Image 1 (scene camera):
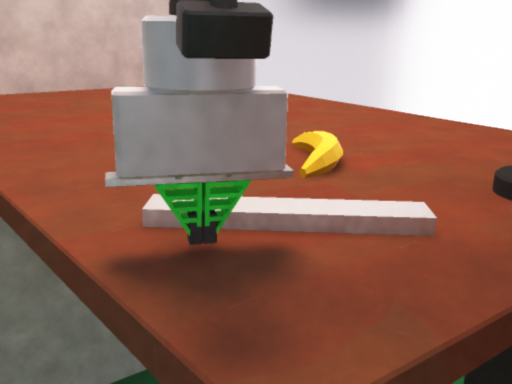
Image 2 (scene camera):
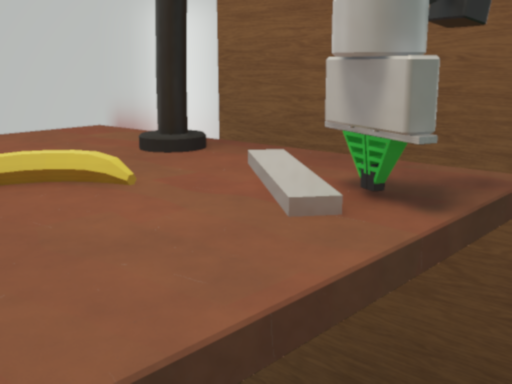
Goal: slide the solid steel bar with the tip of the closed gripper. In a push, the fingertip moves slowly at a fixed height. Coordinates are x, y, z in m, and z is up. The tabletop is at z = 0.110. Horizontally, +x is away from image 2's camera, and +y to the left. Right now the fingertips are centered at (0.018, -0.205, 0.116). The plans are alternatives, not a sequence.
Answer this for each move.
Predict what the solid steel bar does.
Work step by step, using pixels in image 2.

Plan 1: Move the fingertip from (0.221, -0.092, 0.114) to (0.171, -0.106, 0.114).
Center of mass: (285, 175)
Path: (244, 154) to (256, 161)
Looking along the push, its line passes 0.001 m right of the center of mass.
That leaves almost no lever to turn it.
Answer: It slides along with almost no turn.

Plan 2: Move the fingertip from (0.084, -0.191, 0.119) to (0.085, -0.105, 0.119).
Center of mass: (285, 175)
Path: (344, 171) to (254, 172)
Looking along the push, its line passes 0.014 m right of the center of mass.
Pushing on the right turns it counterclockwise.
Answer: It slides, and turns counterclockwise by about 20° (seen from above).

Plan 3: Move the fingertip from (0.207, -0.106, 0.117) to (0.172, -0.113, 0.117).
Center of mass: (285, 175)
Path: (256, 153) to (262, 158)
The line of the push goes through the center of mass.
That leaves almost no lever to turn it.
Answer: It slides along with almost no turn.
